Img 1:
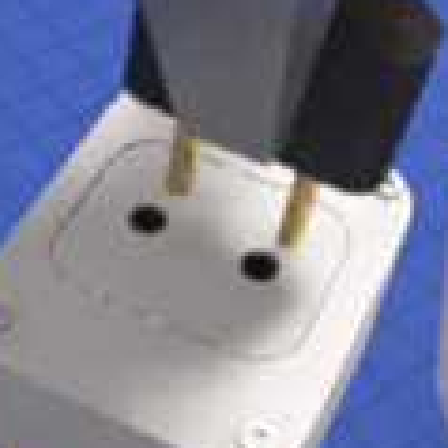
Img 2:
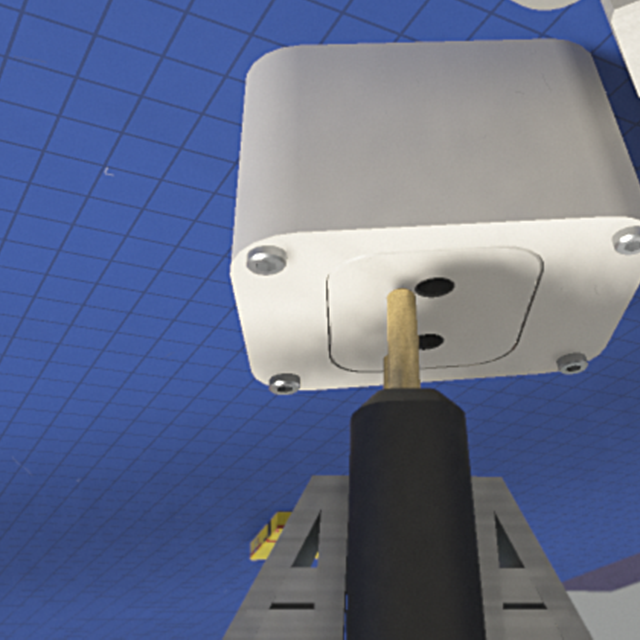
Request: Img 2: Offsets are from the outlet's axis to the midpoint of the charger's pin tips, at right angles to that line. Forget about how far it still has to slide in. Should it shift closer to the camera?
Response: No
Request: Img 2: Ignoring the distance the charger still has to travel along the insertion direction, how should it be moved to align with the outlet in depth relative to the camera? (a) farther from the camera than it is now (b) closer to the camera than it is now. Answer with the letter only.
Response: a
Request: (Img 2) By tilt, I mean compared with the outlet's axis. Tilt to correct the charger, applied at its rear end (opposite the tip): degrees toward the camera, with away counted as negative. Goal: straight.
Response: -4°
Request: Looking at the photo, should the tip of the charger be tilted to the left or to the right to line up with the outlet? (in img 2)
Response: To the left.
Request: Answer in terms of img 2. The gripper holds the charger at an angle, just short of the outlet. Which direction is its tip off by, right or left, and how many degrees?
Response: Right, 3 degrees
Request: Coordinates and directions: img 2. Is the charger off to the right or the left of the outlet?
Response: It's off to the left.
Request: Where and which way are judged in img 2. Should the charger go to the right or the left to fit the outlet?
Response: It should go to the right.
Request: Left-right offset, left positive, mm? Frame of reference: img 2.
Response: 5.2 mm
